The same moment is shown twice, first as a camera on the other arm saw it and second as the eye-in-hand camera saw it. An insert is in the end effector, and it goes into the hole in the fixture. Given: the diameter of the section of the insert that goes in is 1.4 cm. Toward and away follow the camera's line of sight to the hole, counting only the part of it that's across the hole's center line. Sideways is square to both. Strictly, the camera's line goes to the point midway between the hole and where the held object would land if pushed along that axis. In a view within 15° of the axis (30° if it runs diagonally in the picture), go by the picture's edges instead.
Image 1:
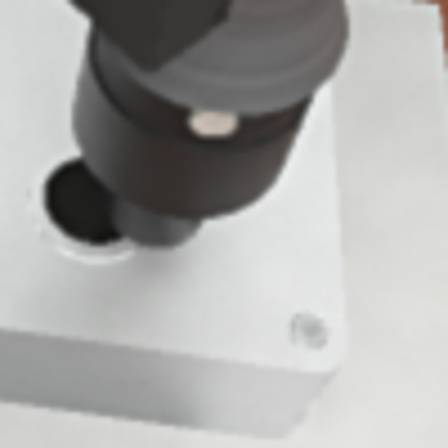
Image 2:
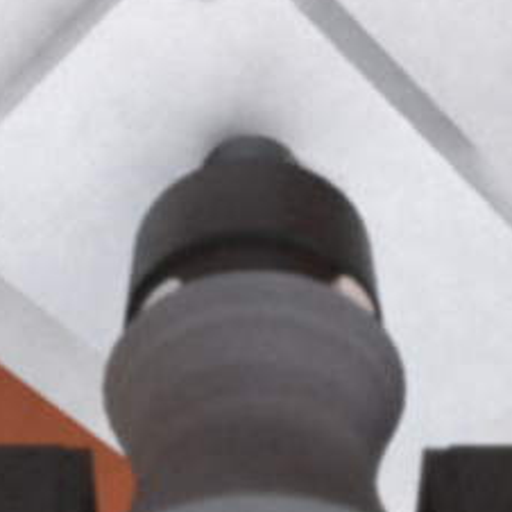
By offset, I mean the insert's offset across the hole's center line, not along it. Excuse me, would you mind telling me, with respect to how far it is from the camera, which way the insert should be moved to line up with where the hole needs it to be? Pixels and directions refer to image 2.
Farther from the camera

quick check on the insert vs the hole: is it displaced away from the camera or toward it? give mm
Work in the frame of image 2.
toward the camera, 7.0 mm

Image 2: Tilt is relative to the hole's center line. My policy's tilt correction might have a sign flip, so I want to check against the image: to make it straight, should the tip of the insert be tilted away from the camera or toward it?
The tip should be tilted away from the camera.

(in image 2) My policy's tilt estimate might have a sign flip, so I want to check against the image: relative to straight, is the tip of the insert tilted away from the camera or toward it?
The tip is tilted toward the camera.
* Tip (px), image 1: (153, 207)
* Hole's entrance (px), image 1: (92, 200)
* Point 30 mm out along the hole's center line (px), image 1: (132, 81)
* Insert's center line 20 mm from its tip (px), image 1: (179, 127)
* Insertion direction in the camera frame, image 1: [-0.08, 0.63, 0.77]
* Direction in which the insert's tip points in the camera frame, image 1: [-0.05, 0.65, 0.76]
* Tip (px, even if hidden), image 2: (251, 179)
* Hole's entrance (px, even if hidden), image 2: (284, 214)
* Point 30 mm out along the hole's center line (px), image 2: (288, 337)
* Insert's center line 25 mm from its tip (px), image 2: (252, 284)
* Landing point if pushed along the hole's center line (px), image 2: (251, 169)
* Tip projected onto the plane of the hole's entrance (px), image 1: (149, 218)
